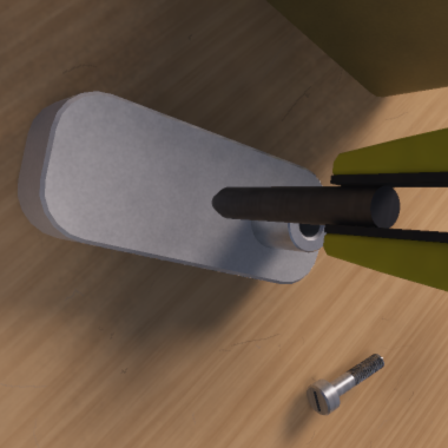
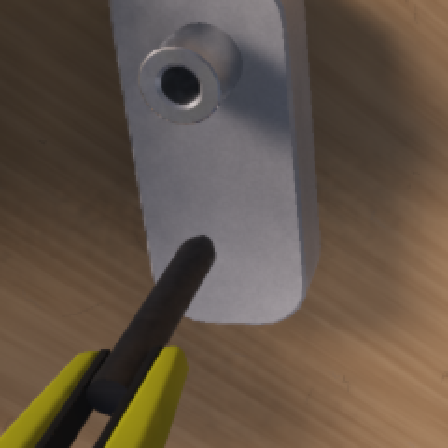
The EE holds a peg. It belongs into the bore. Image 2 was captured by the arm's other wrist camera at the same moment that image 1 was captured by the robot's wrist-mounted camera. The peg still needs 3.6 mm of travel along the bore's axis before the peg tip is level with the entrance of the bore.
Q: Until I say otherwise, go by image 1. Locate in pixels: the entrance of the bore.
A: (311, 223)

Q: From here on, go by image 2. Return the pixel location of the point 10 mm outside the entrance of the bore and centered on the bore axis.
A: (160, 105)

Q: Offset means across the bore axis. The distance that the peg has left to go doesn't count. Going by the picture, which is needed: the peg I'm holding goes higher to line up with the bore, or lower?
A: higher

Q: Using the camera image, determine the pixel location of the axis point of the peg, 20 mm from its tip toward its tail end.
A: (170, 297)

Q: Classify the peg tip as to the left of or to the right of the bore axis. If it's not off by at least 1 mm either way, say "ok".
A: ok

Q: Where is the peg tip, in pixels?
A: (203, 243)

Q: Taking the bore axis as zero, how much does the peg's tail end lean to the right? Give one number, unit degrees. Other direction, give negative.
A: 0

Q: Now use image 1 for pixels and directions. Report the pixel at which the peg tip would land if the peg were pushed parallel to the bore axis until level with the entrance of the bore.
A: (210, 202)

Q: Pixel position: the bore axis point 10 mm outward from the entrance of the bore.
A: (338, 225)

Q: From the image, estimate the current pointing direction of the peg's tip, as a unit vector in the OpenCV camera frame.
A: [-0.62, -0.12, 0.77]

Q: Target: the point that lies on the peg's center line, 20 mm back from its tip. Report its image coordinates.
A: (274, 204)

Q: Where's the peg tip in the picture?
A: (219, 202)

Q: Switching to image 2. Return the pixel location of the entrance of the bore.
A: (178, 86)

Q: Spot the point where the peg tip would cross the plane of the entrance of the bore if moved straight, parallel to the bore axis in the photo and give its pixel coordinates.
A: (208, 235)
